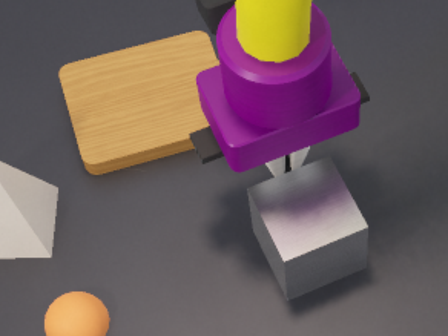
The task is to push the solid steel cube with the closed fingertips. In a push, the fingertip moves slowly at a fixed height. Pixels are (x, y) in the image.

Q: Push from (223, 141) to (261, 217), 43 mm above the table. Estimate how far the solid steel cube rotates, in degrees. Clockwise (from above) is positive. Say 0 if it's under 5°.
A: -21
